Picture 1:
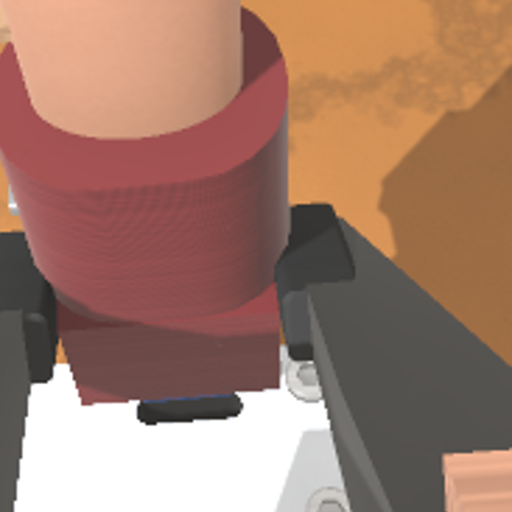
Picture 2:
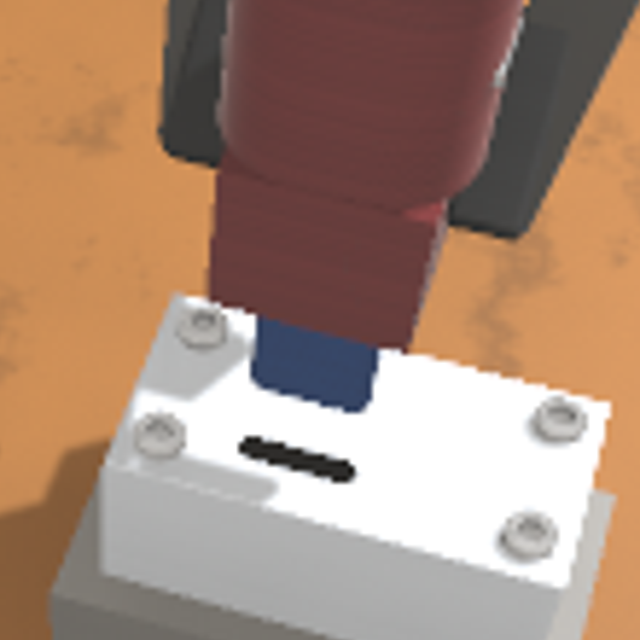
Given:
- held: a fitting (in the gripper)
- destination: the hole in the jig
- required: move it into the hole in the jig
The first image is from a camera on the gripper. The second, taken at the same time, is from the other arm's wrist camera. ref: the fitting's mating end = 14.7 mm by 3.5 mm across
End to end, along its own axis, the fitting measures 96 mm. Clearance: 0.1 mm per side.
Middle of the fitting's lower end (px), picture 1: [185, 386]
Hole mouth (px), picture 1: [189, 408]
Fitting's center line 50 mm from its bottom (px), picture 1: [152, 188]
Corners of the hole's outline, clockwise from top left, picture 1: [135, 400], [240, 391], [244, 417], [137, 426]
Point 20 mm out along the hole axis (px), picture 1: [179, 347]
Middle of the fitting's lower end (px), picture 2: [309, 391]
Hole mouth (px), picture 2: [297, 459]
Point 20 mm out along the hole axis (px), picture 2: [314, 353]
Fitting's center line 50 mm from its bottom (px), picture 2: [363, 61]
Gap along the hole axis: 11 mm
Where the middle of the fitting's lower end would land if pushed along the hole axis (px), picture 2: [300, 449]
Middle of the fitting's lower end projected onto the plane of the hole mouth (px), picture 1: [190, 419]
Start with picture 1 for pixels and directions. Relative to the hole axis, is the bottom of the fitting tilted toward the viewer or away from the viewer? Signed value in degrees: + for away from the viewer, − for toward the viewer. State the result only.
0
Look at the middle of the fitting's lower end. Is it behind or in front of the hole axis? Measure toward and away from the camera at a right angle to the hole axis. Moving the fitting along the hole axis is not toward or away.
In front
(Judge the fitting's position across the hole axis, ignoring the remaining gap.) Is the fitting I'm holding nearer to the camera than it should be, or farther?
It's nearer than it should be.
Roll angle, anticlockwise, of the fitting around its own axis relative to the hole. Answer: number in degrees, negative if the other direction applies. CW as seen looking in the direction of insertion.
0
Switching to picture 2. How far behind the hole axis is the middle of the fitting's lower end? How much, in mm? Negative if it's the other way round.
2
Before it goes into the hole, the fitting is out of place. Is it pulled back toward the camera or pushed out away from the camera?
Pushed out
